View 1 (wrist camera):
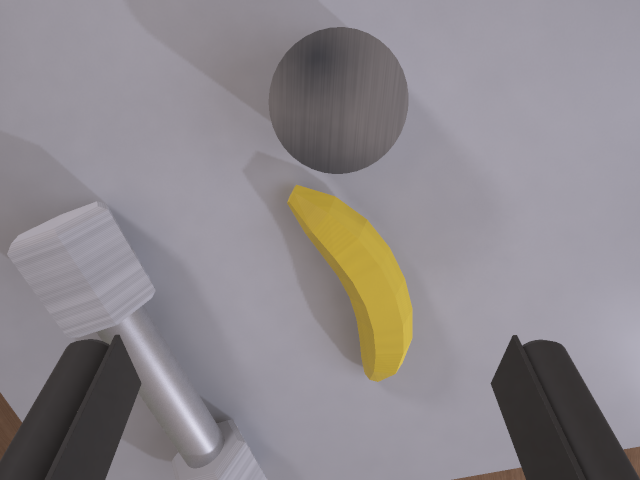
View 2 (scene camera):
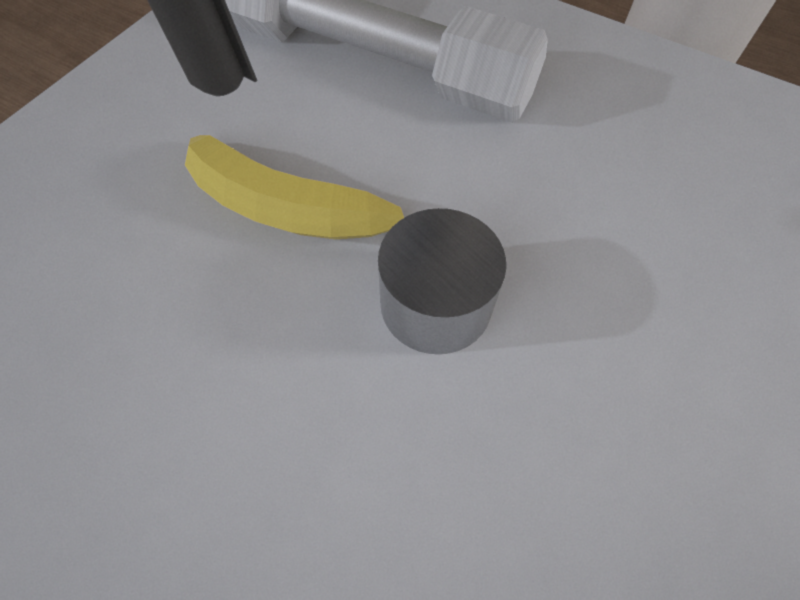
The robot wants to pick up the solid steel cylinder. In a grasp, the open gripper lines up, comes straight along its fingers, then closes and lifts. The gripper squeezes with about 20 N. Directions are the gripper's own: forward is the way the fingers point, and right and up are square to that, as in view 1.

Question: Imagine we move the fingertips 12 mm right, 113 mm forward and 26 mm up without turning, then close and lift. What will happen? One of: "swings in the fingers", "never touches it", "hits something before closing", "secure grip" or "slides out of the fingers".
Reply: secure grip
